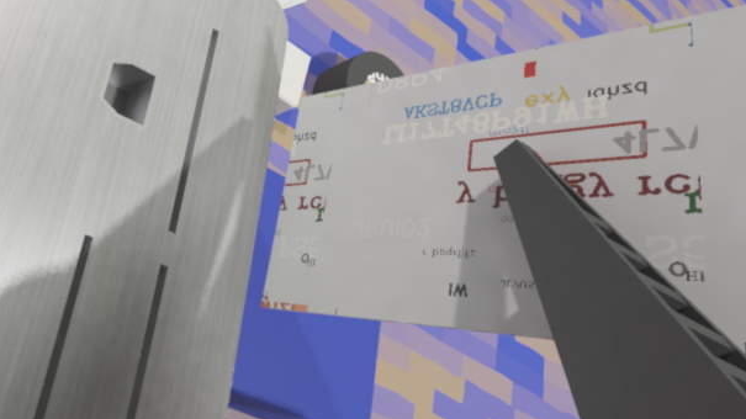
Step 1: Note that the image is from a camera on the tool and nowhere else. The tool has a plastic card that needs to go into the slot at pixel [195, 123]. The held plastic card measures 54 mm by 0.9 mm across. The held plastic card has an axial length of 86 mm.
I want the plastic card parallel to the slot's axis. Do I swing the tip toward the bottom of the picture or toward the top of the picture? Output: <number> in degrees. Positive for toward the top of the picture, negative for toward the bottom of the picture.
-9
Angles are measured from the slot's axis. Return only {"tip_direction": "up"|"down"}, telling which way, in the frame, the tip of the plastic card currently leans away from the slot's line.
{"tip_direction": "up"}
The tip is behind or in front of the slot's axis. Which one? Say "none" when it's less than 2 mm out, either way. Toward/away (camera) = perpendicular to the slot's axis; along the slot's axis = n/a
Behind
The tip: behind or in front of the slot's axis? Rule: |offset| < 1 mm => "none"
Behind
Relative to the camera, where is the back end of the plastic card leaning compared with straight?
Away from the camera
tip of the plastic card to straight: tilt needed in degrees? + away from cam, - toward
+6°
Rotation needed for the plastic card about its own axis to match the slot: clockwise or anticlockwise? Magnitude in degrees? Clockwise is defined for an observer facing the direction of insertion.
0°
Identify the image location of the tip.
[283, 196]
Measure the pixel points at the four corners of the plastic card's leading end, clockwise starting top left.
[300, 102], [302, 103], [263, 301], [261, 300]
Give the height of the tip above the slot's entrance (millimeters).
4 mm
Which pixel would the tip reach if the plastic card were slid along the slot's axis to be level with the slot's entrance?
[272, 199]
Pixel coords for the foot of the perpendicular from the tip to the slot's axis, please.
[204, 119]
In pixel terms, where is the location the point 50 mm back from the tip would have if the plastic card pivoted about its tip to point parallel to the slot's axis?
[477, 145]
